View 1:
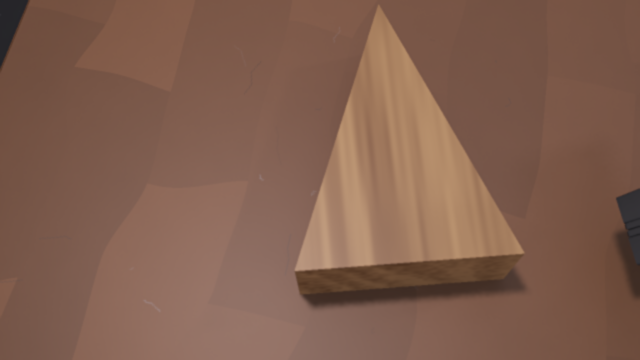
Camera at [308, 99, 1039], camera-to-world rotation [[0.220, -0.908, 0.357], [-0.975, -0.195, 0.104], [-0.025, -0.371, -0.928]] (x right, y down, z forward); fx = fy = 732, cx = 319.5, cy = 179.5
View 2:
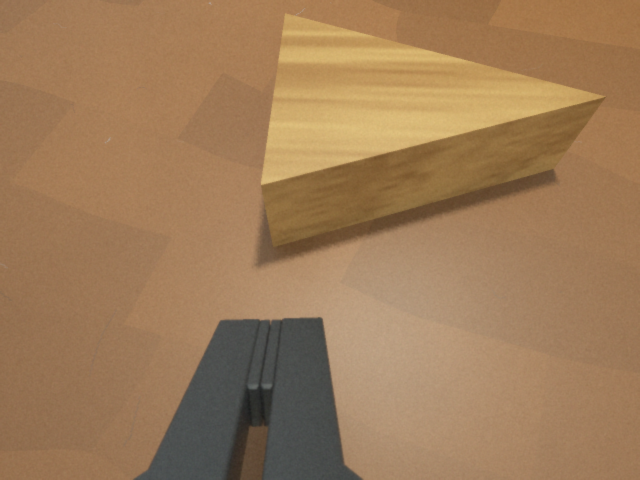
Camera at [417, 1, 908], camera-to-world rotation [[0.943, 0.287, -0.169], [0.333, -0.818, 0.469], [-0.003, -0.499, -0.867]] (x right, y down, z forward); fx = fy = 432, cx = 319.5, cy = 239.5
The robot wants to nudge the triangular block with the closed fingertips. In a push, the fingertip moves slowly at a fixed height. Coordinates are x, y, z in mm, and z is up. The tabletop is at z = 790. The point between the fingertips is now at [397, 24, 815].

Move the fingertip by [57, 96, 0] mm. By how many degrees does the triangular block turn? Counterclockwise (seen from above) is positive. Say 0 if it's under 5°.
11

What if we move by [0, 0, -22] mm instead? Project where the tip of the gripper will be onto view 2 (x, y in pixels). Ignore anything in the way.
[280, 362]

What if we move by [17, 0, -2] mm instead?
[345, 364]
